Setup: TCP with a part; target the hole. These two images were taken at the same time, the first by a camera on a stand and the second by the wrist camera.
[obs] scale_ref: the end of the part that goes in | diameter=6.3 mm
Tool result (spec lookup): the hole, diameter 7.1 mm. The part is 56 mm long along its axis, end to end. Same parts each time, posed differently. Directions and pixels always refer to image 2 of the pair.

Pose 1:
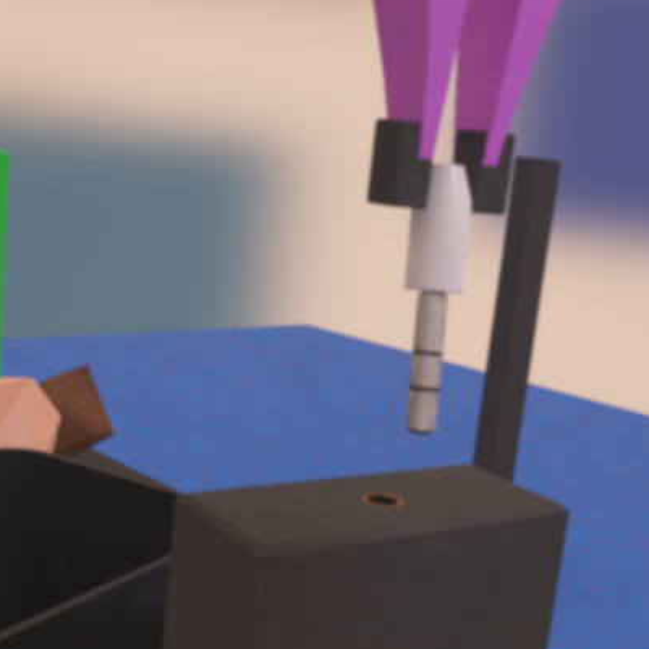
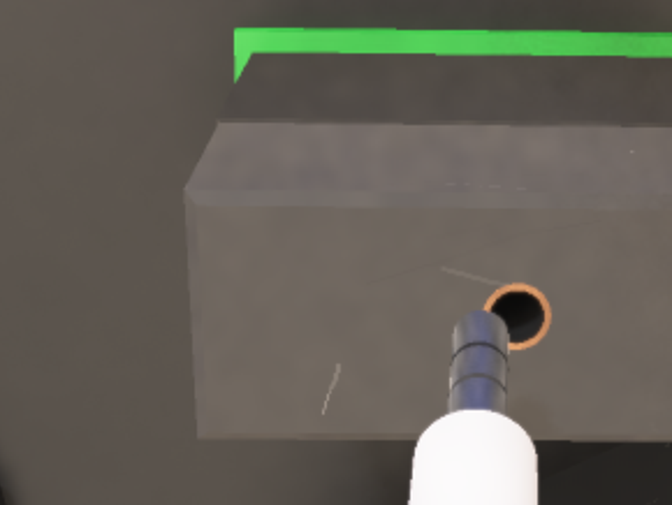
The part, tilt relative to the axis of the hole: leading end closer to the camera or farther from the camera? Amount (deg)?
7° closer

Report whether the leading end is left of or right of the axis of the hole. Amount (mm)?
5 mm left

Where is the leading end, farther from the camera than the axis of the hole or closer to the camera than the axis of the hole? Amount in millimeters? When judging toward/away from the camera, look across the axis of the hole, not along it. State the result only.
4 mm closer
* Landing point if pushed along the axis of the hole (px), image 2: (474, 293)
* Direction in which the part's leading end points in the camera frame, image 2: [0.04, -0.54, 0.84]

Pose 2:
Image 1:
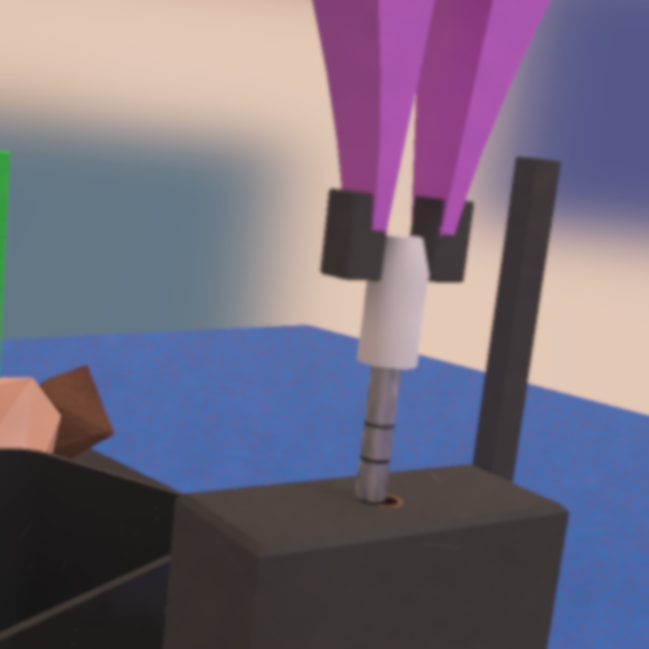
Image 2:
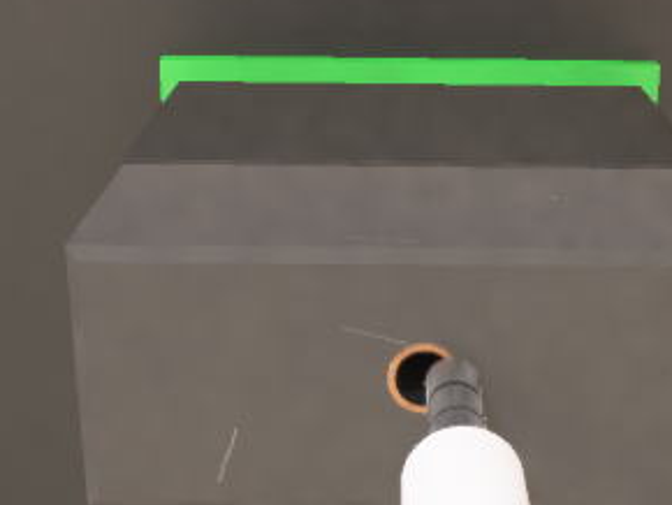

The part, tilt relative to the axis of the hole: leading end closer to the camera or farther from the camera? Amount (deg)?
0°

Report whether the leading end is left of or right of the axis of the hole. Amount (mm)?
3 mm right

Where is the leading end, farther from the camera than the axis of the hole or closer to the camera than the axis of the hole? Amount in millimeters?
0 mm
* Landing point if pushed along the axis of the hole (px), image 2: (452, 379)
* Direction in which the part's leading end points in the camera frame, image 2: [-0.03, -0.42, 0.91]

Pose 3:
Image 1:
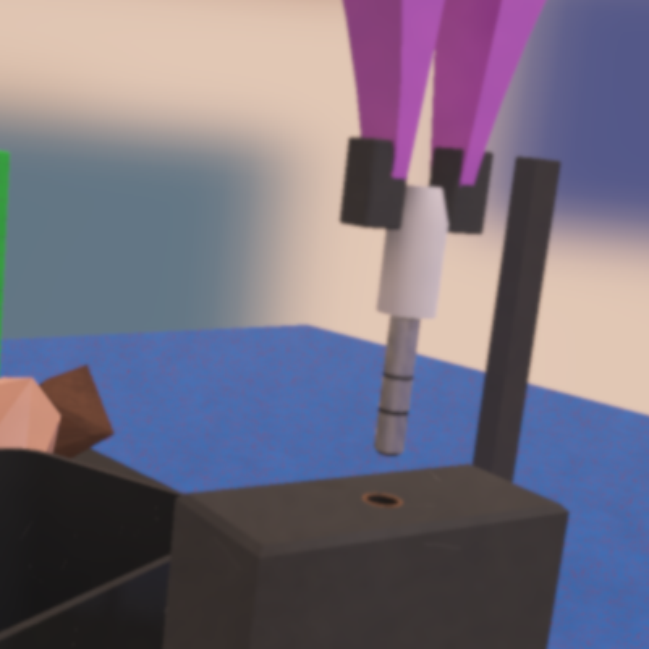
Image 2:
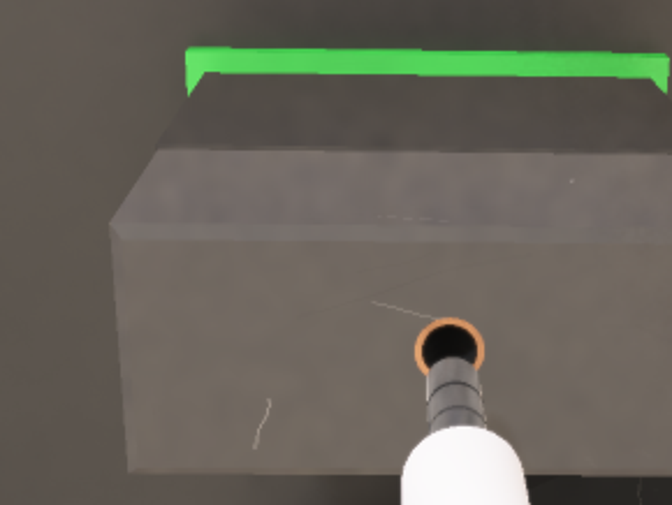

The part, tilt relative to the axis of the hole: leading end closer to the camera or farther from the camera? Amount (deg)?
0°

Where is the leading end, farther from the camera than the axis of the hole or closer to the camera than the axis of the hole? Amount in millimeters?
0 mm
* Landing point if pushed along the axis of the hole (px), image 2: (449, 351)
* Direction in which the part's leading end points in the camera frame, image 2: [-0.03, -0.42, 0.91]

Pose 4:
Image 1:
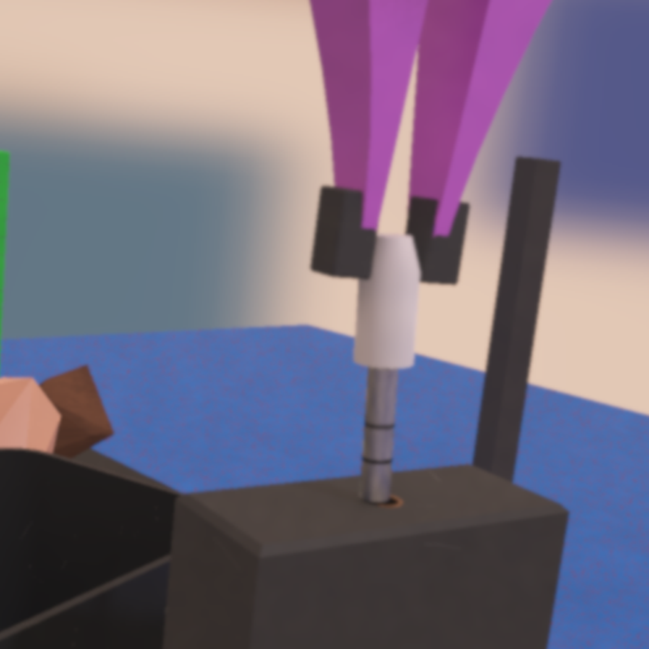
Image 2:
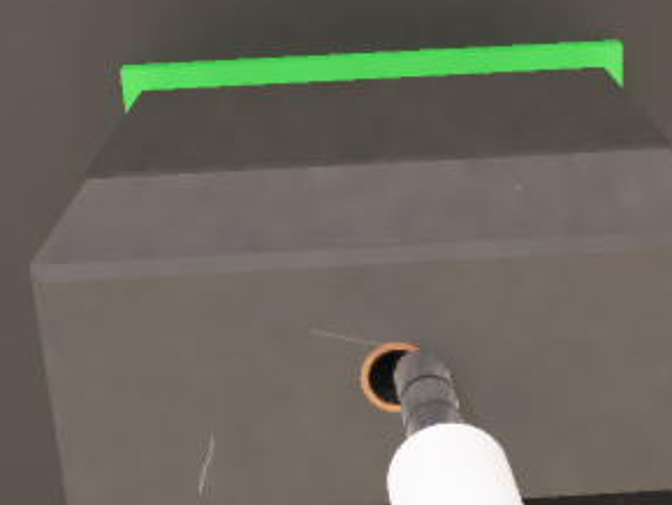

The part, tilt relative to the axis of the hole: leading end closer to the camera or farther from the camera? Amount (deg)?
1° closer

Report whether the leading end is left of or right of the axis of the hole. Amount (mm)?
3 mm right

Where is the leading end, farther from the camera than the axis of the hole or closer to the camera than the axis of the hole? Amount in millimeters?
0 mm
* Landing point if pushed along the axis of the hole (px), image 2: (420, 371)
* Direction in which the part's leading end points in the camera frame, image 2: [-0.11, -0.44, 0.89]

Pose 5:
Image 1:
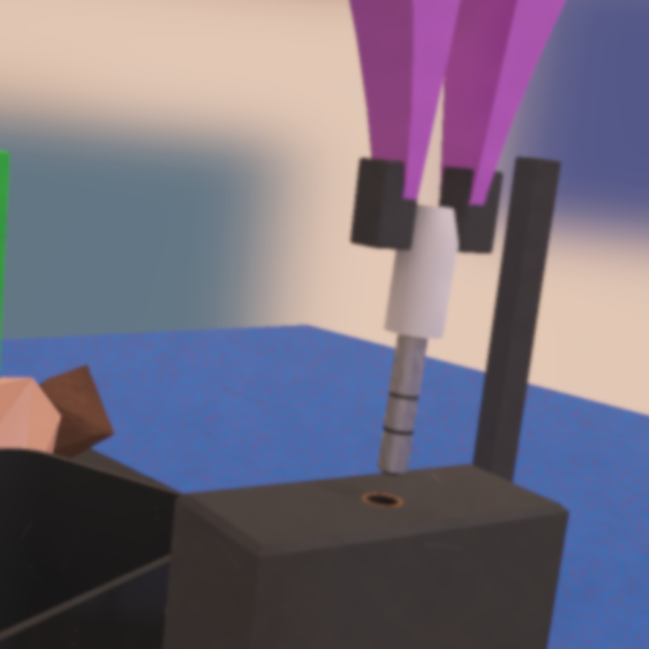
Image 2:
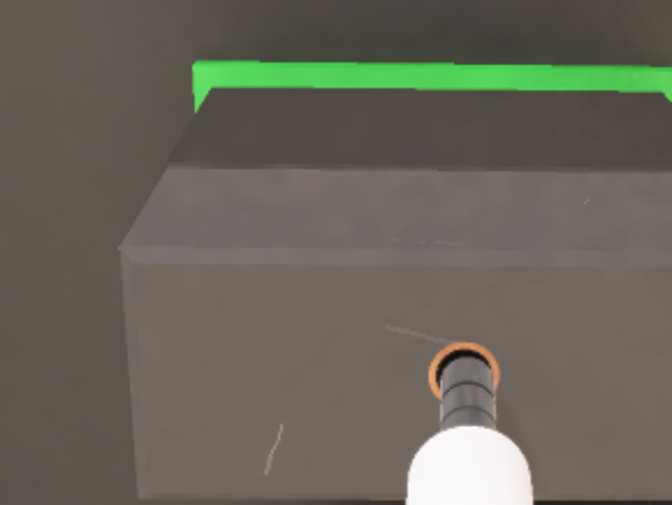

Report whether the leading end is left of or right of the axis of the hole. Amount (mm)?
0 mm

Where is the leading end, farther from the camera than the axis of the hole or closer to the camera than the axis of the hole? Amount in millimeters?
2 mm closer
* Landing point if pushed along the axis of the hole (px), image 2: (464, 361)
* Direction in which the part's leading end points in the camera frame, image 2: [0.01, -0.42, 0.91]

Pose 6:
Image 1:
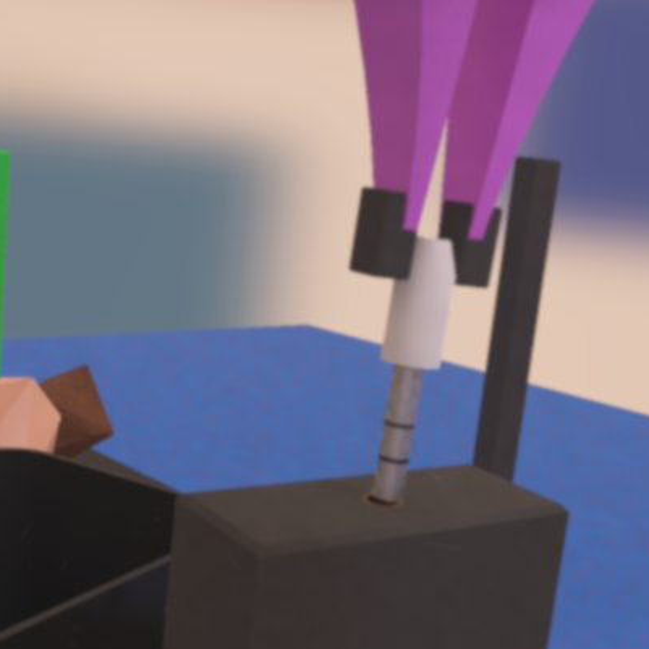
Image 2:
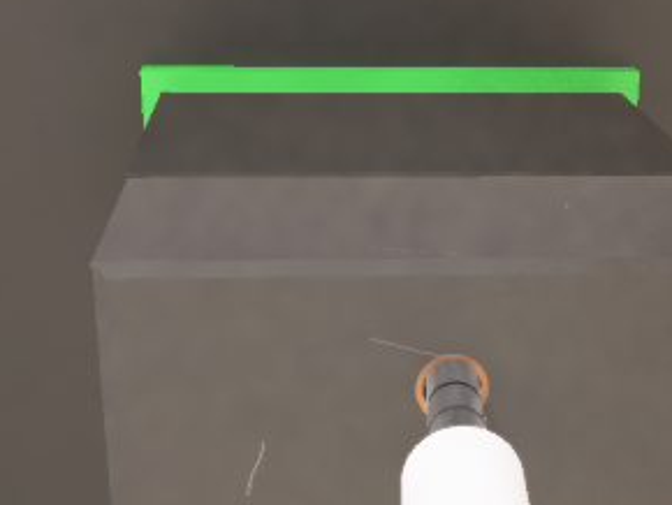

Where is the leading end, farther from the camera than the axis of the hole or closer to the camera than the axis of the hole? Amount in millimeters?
1 mm closer
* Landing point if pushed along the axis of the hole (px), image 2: (452, 379)
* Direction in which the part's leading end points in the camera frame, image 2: [-0.03, -0.42, 0.91]
